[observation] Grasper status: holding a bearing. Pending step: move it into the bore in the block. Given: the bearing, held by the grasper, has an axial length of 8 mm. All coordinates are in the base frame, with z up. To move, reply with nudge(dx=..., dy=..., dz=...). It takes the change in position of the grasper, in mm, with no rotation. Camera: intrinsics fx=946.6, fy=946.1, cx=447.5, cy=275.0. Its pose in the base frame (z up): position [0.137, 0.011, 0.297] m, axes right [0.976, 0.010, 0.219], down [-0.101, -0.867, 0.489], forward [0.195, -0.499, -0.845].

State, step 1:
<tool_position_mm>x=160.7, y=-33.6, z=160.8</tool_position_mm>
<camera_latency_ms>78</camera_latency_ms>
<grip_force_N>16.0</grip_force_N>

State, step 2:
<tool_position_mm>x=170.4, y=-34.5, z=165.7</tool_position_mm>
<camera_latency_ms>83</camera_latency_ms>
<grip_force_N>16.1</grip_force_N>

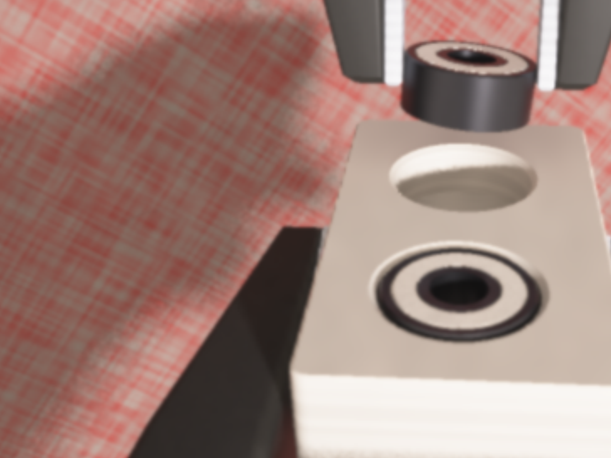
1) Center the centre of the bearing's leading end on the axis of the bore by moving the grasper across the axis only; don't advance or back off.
nudge(dx=-1.3, dy=-0.3, dz=5.3)
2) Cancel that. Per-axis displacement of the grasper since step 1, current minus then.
x=9.7, y=-0.9, z=4.9
